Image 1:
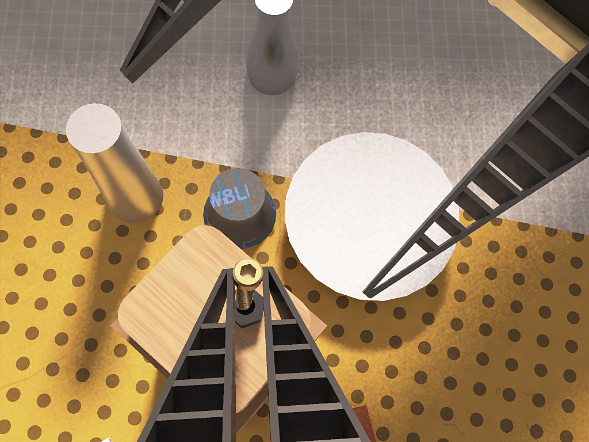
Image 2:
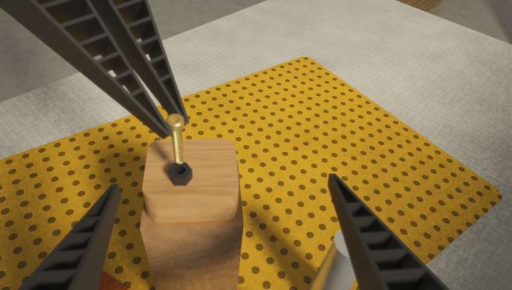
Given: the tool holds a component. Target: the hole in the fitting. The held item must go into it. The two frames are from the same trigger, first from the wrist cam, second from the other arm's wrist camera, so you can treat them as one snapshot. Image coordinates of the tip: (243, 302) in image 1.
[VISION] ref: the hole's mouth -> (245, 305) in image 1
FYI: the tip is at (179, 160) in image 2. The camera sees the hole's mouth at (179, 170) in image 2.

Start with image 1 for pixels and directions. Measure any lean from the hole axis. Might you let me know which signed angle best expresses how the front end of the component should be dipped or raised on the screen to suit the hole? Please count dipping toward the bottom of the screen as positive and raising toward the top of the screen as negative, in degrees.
-5°
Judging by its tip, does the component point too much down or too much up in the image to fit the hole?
down
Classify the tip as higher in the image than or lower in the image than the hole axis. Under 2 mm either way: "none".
none
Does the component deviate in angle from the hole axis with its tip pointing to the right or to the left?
Left
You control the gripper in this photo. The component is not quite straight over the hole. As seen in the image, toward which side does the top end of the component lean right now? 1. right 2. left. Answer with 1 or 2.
1
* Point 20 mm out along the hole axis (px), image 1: (243, 294)
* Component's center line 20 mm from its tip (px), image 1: (246, 283)
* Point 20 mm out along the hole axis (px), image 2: (177, 143)
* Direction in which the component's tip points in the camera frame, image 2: [-0.09, 0.61, 0.78]
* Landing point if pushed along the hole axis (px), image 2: (180, 169)
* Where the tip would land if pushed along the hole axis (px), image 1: (243, 306)
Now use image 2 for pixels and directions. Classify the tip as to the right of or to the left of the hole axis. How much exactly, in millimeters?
0.3 mm right
